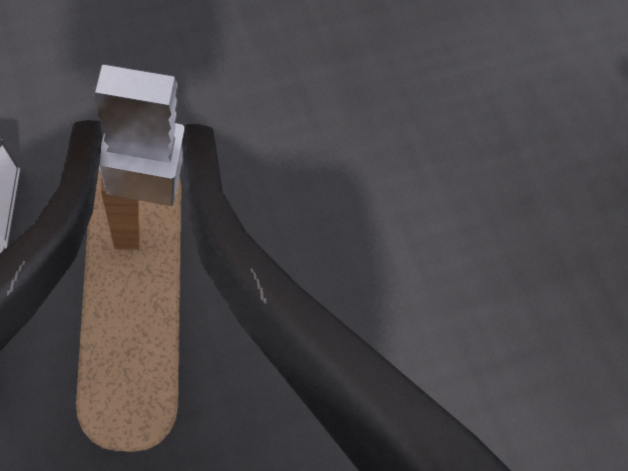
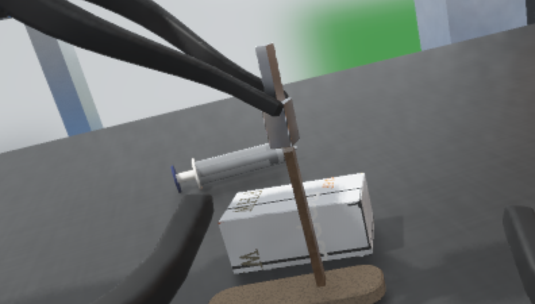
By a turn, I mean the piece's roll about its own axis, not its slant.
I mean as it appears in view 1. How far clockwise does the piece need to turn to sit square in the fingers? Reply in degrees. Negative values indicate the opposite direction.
-10
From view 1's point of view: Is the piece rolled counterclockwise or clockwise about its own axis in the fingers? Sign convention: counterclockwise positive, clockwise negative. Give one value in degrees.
-10
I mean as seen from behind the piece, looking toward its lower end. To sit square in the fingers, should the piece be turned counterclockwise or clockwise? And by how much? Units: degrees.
10 deg counterclockwise
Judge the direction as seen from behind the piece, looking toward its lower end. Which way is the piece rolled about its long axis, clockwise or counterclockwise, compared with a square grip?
clockwise
